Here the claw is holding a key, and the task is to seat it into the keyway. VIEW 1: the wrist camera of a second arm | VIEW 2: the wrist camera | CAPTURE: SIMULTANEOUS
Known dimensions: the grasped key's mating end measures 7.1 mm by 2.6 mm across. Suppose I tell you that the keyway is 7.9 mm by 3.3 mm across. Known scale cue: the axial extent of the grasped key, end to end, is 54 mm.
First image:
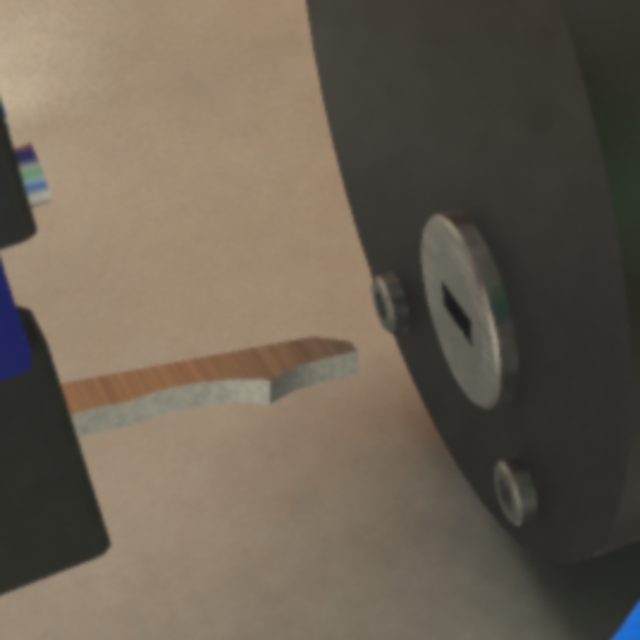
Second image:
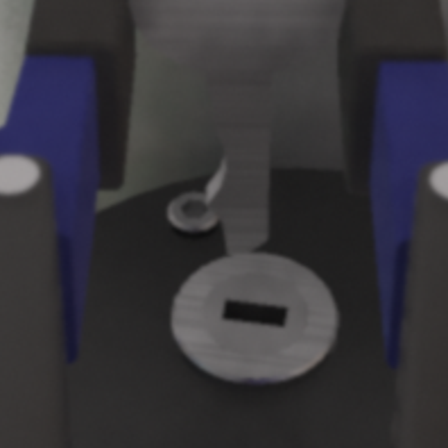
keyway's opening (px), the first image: (457, 312)

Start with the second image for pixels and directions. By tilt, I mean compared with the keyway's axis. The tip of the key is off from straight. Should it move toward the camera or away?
toward
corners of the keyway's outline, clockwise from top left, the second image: (225, 299), (288, 307), (285, 328), (221, 319)
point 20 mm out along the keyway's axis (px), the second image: (257, 198)
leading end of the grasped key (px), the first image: (354, 357)
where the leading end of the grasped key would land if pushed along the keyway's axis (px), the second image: (236, 311)
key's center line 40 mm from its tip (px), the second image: (237, 9)

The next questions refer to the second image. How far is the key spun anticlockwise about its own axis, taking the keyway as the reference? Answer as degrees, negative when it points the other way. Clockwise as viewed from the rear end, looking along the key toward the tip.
8.4
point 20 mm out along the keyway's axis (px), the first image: (264, 368)
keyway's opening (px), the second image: (254, 313)
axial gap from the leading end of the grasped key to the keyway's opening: 12 mm
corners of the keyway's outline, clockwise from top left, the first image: (442, 279), (471, 320), (473, 347), (443, 305)
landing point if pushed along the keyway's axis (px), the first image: (466, 324)
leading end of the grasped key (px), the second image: (236, 246)
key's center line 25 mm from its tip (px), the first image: (93, 408)

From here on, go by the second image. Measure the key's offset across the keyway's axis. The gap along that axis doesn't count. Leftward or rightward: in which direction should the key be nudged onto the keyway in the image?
Rightward

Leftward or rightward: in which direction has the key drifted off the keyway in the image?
Leftward

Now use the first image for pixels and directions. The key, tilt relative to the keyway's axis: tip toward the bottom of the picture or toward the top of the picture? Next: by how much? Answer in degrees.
down, 5.4°

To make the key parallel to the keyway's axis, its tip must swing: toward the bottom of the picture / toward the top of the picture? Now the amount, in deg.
up, 5.4°
